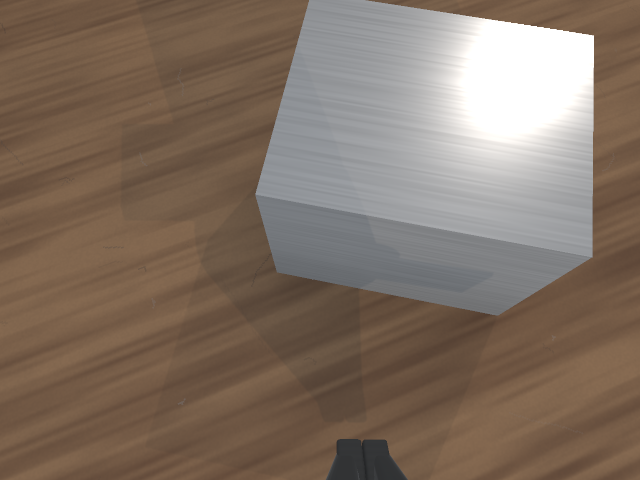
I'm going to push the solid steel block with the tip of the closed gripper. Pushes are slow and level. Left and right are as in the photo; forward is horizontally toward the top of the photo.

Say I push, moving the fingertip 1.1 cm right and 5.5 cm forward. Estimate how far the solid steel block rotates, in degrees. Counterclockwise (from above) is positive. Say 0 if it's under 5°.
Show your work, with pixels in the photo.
The push goes from (361, 462) to (393, 247).
In the photo, it goes mostly up.
The center of mass is at (413, 170). Projected to the push's height, it's at (405, 194).
The push's line passes through the center of mass.
Pushing up, through the center of mass, slides it with almost no turn.
Answer: 0
